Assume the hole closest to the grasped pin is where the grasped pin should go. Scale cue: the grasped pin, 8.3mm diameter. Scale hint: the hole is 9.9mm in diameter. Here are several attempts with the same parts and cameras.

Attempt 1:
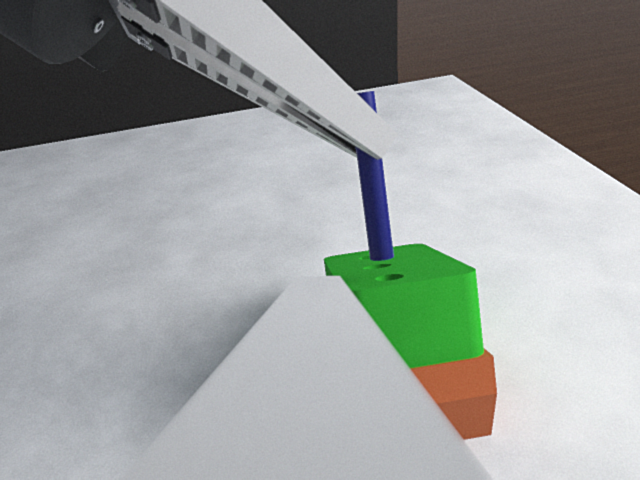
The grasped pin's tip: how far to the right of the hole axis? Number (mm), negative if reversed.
-2
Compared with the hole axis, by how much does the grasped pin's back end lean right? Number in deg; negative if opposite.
0
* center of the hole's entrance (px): [389, 277]

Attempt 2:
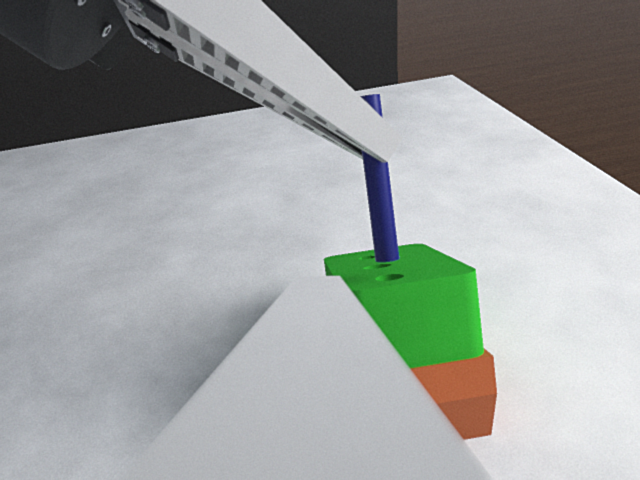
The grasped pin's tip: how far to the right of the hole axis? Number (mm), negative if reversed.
0
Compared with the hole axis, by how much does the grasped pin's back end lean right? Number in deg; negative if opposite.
0
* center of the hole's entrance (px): [389, 277]

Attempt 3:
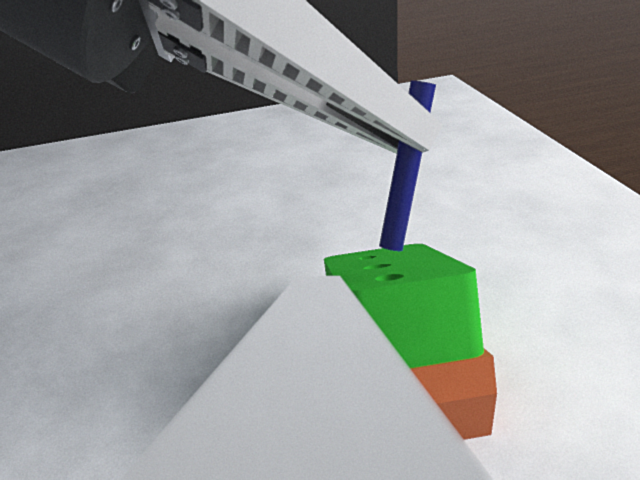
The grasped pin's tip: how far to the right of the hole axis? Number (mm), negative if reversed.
2
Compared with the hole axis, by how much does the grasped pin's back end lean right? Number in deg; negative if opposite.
18
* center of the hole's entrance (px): [389, 277]

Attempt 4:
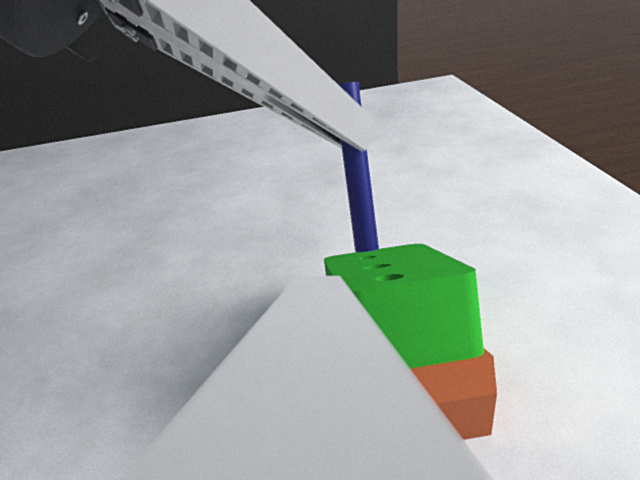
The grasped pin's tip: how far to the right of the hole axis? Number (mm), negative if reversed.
-6
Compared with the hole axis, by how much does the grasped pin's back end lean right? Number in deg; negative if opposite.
0
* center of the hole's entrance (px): [389, 277]

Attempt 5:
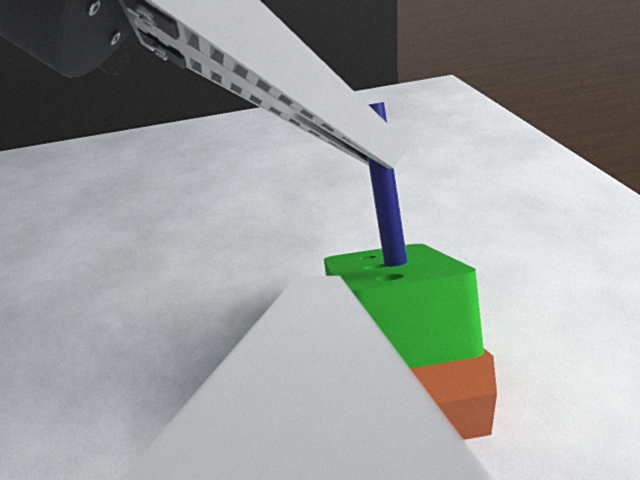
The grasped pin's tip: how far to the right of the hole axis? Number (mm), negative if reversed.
3
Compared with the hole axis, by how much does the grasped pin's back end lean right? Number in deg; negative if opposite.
-2
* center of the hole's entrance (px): [389, 277]

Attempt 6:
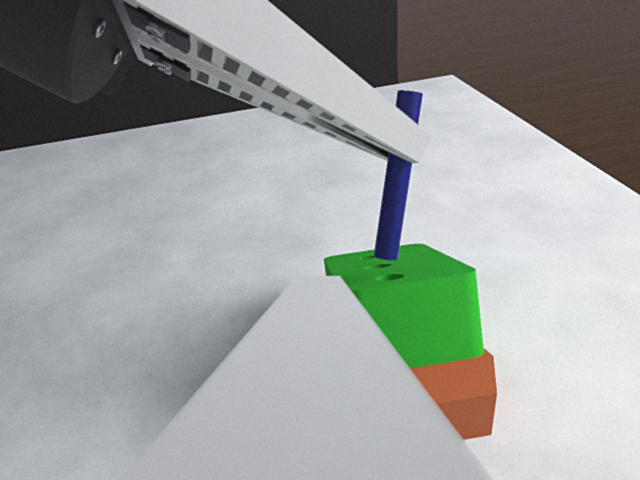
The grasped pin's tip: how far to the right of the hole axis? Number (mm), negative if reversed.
-1
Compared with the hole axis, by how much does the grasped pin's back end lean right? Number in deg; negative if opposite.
15
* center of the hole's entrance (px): [389, 277]
